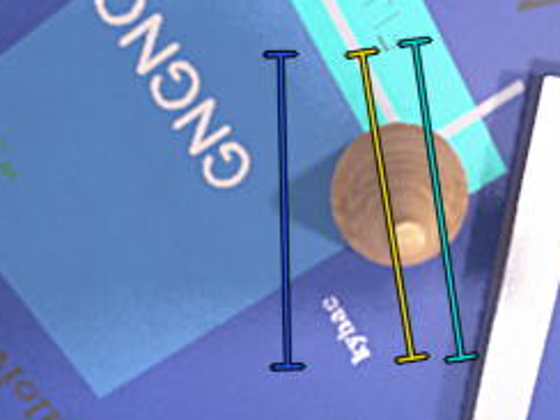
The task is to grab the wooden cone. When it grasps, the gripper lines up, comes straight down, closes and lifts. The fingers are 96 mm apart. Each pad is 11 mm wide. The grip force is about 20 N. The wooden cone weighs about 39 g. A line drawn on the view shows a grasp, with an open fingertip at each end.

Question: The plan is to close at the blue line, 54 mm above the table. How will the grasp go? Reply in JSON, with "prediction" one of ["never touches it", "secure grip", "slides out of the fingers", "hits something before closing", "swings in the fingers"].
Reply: {"prediction": "never touches it"}
